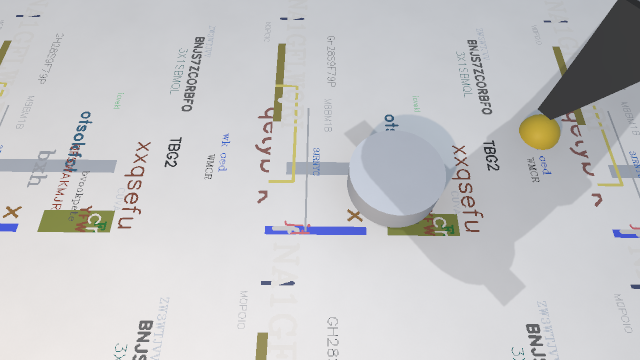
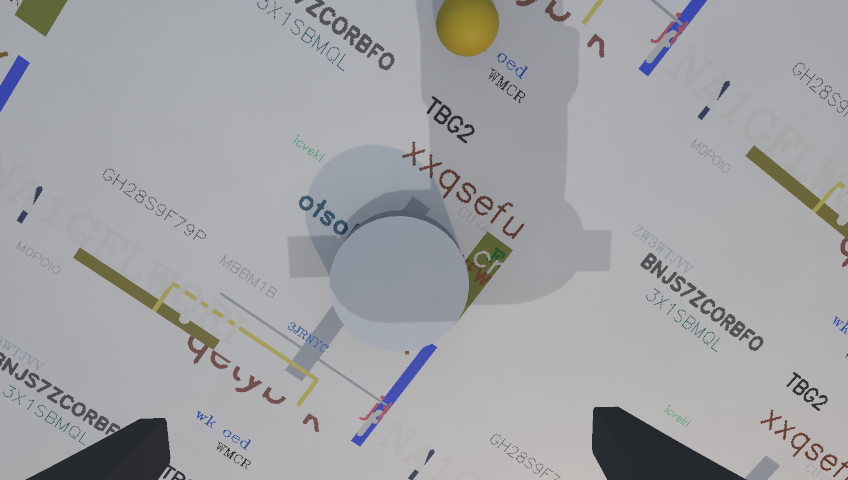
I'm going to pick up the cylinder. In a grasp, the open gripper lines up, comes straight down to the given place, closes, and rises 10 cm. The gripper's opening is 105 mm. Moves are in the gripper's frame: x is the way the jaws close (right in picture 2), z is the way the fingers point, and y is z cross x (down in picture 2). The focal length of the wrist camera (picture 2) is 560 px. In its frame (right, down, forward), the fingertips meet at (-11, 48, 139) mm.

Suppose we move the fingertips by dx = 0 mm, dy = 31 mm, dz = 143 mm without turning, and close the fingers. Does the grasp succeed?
No

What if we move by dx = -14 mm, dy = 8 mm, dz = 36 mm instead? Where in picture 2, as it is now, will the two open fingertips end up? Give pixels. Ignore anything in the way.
(176, 402) and (512, 394)

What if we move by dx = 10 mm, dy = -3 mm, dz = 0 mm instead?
(209, 428) and (634, 417)

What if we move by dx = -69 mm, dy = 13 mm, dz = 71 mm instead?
(68, 374) and (349, 368)

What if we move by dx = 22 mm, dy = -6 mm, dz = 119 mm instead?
(328, 288) and (558, 283)

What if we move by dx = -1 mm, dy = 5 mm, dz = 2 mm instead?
(168, 453) and (584, 443)

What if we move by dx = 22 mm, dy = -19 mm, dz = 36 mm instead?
(287, 318) and (630, 310)
